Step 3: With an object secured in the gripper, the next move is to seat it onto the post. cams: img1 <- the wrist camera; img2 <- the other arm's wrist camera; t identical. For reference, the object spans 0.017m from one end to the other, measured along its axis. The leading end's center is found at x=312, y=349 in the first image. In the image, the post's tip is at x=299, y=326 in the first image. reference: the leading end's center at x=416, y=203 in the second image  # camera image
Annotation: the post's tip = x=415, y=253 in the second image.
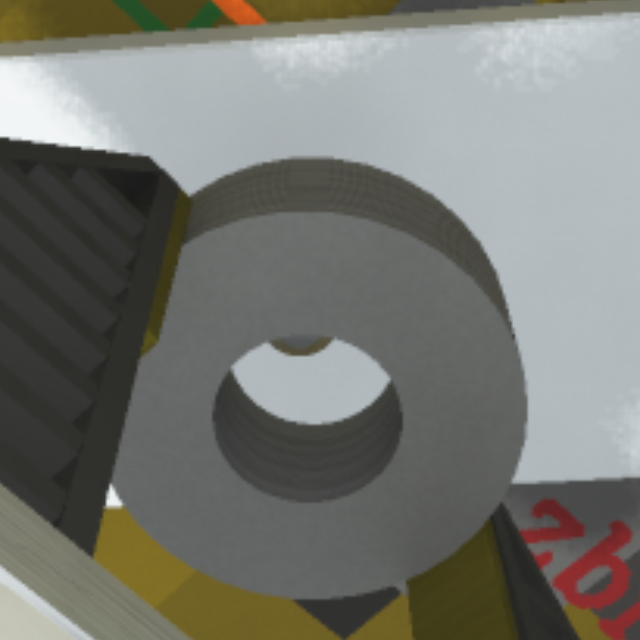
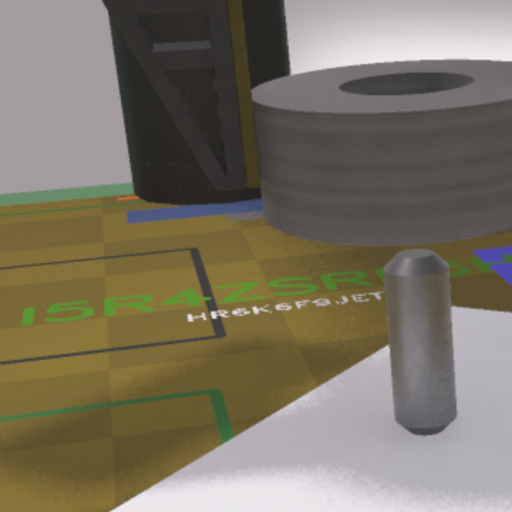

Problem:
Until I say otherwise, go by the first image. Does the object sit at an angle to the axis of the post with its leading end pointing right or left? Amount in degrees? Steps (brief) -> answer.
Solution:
Leading end at x=312, y=349
10 mm back along its center line: x=309, y=390
If it were straight, that would be at x=313, y=389
The difference has a component of 3.5 px left
At about 9.82 px/mm, that's 3.5 / 9.82 = 0.4 mm
Its back end leans asin(0.4 / 10) = 2° that way, so its leading end points right
Answer: Right, 2°

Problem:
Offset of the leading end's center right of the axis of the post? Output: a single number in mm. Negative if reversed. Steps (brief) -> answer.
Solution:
Leading end at x=312, y=349, post at x=299, y=326
Gap along the axis ≈ 6.9 mm
Pushed straight on, it lands at x=312, y=324
Its miss has a component of 12.9 px right
Scale that way ≈ 8.82 px/mm
Offset = 12.9 / 8.82 = 1.5 mm
Answer: 1.5

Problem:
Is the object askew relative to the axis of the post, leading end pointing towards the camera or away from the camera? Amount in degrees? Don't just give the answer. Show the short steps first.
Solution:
If it were straight, the object would be seen about 24° from end-on
It's seen about 25° from end-on
Its back end leans 25 - 24 = 1° away from the camera, so its leading end points towards the camera
Answer: Towards, 1°
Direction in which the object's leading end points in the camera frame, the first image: [0.04, -0.50, 0.87]
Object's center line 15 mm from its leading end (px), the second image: x=407, y=96
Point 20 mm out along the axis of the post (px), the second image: x=405, y=111
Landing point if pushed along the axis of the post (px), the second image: x=419, y=250

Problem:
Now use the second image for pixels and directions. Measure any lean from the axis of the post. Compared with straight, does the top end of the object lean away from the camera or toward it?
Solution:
toward

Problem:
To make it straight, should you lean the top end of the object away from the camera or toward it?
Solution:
away

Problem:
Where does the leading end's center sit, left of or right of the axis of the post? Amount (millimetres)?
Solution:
Right, 0.6 mm

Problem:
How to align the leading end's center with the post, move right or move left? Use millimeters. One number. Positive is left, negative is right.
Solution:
0.6

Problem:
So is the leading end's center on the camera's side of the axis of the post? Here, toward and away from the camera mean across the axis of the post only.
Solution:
No
